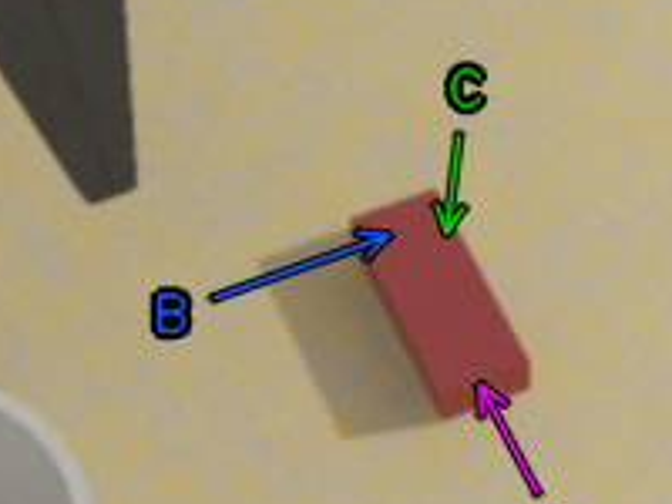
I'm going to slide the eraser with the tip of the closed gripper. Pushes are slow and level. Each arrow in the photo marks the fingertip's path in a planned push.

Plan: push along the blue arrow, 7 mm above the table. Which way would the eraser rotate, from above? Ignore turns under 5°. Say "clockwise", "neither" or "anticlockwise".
clockwise
